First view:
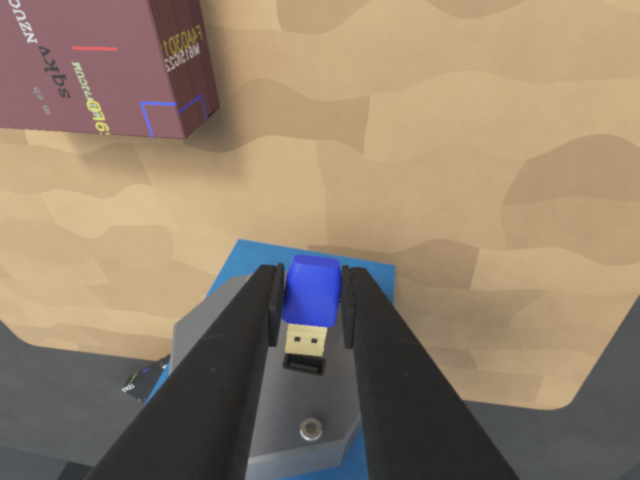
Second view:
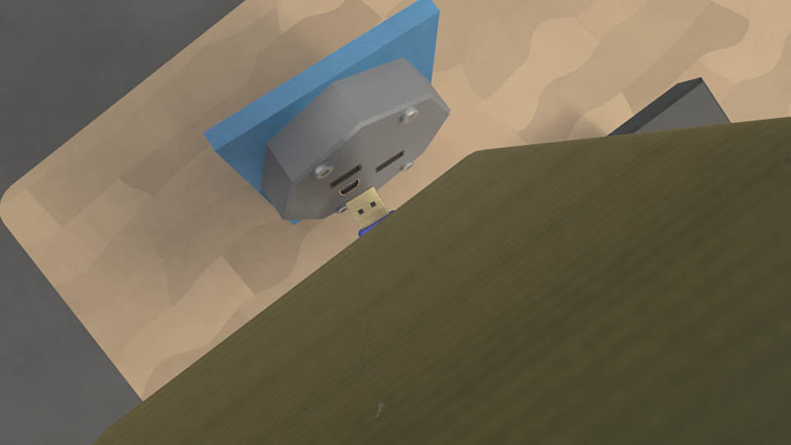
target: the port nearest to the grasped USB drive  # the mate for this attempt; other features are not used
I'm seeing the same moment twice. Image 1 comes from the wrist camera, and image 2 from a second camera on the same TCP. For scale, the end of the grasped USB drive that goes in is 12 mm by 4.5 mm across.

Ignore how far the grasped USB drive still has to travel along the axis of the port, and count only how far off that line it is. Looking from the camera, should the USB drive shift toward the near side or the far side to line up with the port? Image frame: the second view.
Far side

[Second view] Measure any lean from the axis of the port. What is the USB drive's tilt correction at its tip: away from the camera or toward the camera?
The tip needs 19.6° away from the camera.

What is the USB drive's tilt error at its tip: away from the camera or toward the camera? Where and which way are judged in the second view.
The tip is off by 19.6° toward the camera.

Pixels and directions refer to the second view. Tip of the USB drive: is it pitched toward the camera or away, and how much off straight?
Toward, 19.6°
